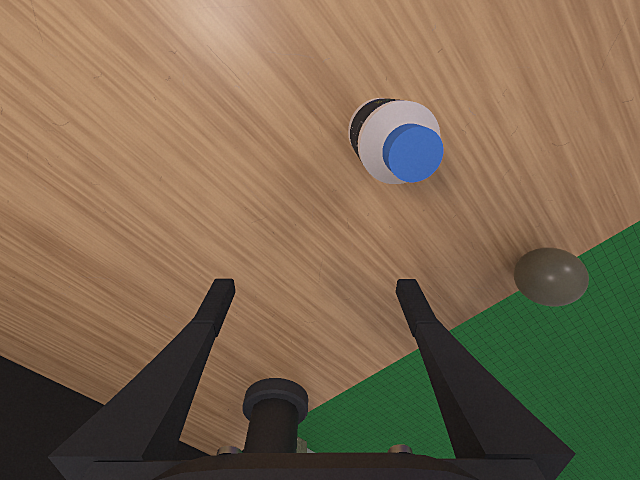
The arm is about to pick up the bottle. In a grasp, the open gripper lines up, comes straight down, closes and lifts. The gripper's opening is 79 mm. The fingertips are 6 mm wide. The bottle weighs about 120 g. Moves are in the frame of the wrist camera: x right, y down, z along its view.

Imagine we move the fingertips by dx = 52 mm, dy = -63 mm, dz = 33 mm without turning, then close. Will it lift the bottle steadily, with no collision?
No

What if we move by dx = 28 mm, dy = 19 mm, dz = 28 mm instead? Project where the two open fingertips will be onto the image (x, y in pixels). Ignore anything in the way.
[297, 309] and [431, 309]

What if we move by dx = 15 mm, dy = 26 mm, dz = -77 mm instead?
[200, 460] and [557, 458]

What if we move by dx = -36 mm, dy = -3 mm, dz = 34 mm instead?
[193, 270] and [322, 271]

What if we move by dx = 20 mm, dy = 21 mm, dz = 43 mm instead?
[286, 307] and [409, 307]

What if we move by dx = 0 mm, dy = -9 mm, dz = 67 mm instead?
[262, 258] and [371, 259]

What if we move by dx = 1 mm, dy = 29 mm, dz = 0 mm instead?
[236, 344] and [397, 344]

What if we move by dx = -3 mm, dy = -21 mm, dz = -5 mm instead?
[225, 243] and [392, 244]

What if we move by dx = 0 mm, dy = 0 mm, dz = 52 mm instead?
[258, 273] and [375, 273]
